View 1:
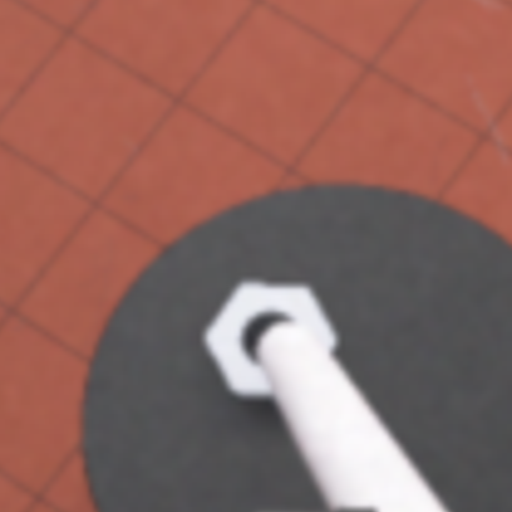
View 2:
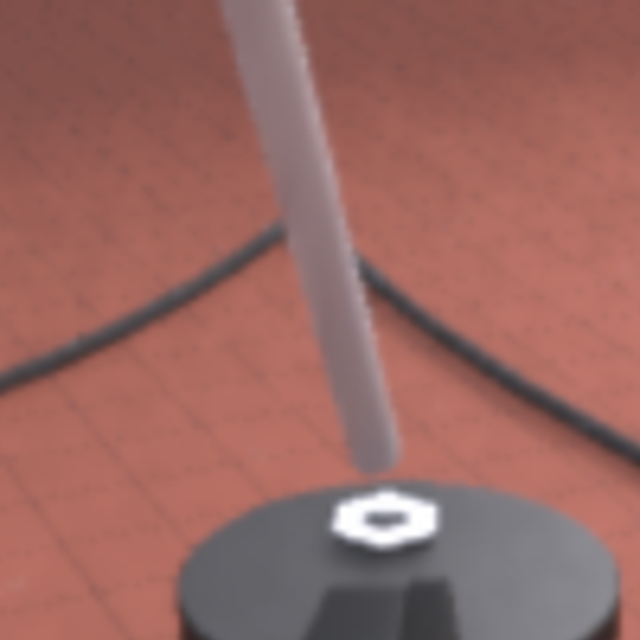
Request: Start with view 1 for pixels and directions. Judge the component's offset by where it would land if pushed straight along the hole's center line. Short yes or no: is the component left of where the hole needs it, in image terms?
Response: No
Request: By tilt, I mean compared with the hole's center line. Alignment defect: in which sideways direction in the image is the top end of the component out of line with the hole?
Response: Right
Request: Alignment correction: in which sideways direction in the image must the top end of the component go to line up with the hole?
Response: Left
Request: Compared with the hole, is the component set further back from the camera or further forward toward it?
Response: Further forward
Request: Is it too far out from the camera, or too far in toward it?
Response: Too far in toward the camera, 6.9 mm.
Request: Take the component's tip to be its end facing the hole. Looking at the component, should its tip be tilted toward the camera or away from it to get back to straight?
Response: toward
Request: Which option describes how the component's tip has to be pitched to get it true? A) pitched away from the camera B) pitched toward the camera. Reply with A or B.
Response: B
